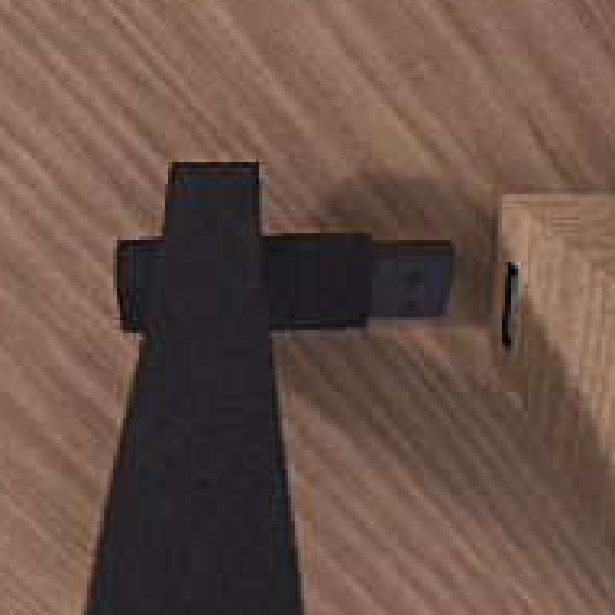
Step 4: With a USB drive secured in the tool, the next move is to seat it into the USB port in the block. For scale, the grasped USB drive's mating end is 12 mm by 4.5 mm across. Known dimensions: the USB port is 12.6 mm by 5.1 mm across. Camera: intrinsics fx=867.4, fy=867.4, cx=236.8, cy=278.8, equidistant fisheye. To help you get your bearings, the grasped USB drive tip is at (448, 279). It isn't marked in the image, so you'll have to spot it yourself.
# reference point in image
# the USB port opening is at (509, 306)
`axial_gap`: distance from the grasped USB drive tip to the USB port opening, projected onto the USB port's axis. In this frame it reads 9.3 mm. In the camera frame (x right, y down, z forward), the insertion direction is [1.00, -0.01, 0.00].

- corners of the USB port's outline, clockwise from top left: (508, 261), (518, 271), (510, 352), (500, 340)
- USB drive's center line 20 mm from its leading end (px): (312, 282)
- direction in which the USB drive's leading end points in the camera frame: [1.00, -0.02, 0.00]
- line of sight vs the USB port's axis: 72 degrees
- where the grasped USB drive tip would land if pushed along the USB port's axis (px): (508, 278)
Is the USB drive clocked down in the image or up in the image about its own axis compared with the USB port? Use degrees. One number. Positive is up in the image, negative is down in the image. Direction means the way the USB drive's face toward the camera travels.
-27
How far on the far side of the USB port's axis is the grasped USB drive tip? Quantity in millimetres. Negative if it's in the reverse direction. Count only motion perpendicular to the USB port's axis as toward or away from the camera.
0
